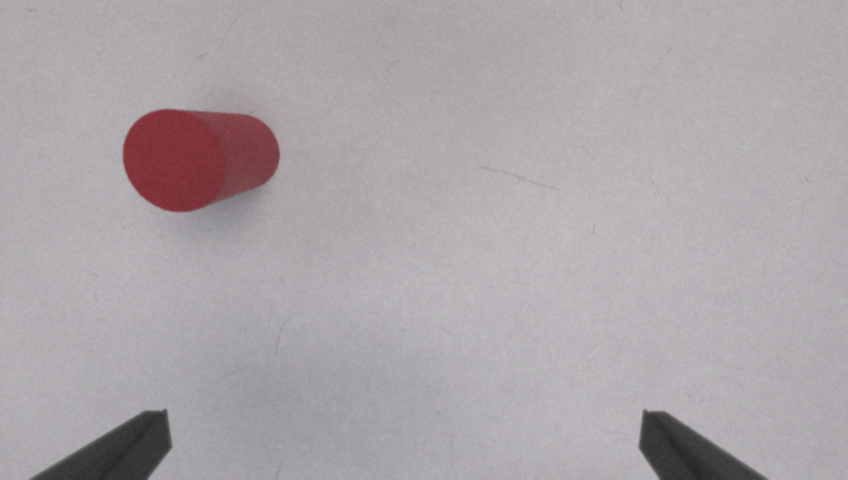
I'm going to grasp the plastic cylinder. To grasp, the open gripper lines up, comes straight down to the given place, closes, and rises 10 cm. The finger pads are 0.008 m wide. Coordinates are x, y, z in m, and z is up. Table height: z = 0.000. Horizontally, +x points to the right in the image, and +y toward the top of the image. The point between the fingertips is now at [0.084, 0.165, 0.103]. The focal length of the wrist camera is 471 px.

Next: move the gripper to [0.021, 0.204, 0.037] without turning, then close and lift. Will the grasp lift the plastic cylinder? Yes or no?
Yes

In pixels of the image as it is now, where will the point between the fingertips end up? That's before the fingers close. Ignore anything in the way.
[198, 173]
